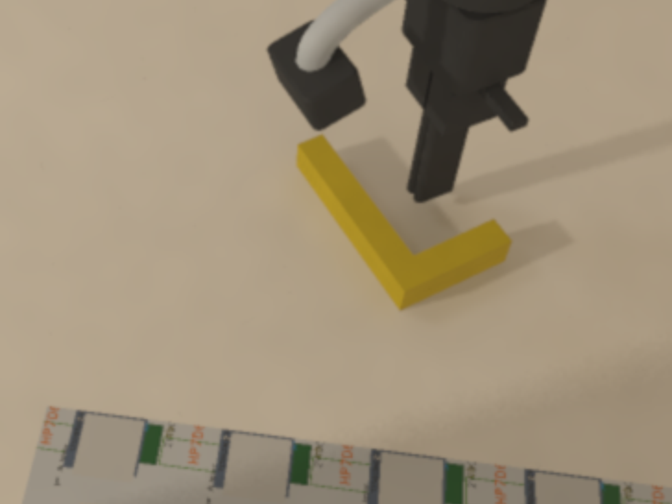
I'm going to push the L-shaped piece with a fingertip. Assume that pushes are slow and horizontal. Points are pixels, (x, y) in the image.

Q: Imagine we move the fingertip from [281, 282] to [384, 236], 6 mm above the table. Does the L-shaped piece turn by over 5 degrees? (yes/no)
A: no
